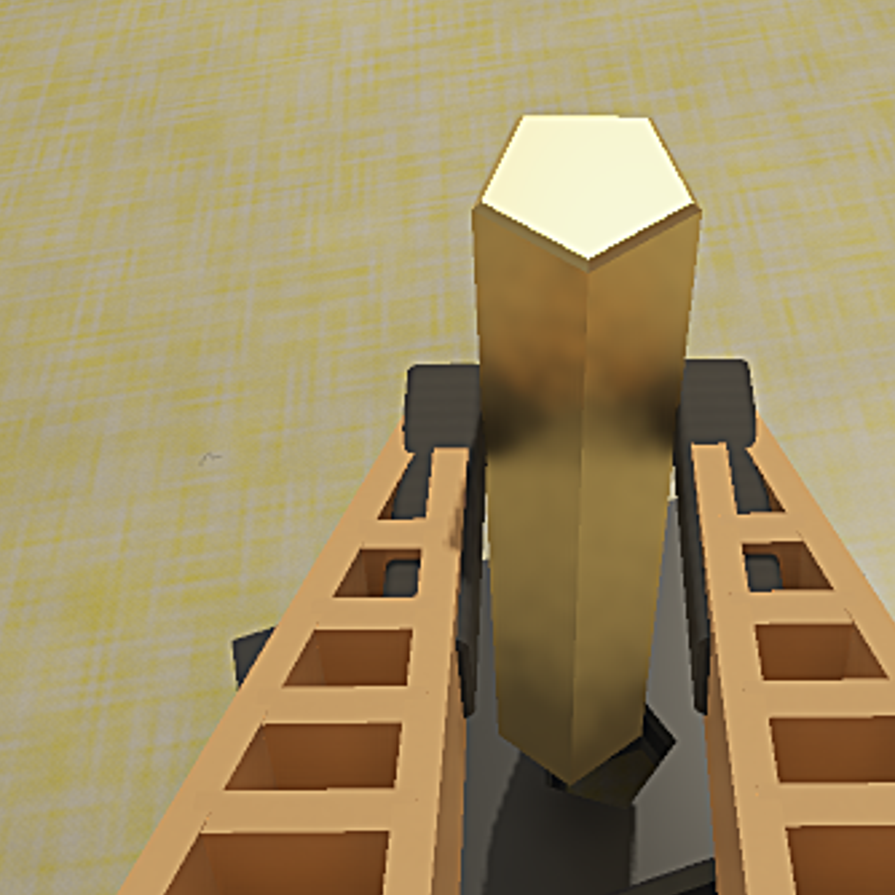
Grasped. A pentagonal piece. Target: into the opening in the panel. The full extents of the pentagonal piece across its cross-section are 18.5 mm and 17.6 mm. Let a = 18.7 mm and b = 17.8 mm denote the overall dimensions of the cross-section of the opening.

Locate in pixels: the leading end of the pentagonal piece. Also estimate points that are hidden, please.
(569, 714)

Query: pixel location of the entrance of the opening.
(604, 743)

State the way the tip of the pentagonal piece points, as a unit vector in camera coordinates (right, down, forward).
[0.00, 0.68, 0.74]

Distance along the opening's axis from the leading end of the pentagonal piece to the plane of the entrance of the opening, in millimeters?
9.9 mm

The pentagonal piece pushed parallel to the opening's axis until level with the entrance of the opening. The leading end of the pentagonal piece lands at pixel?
(579, 751)

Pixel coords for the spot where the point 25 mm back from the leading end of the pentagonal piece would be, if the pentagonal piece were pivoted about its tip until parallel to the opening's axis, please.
(541, 610)

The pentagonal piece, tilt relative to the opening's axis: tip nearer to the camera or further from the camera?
Further

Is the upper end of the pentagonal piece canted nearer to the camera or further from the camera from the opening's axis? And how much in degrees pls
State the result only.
6° nearer

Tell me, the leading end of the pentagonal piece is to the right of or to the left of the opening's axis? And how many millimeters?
3.6 mm left

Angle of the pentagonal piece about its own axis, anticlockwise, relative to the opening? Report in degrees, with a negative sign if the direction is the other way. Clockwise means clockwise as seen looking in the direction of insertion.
-16

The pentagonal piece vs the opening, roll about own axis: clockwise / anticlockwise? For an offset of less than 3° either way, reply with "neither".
Clockwise

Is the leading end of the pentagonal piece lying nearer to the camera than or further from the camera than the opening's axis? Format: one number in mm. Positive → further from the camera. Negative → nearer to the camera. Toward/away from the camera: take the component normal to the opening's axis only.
-0.2
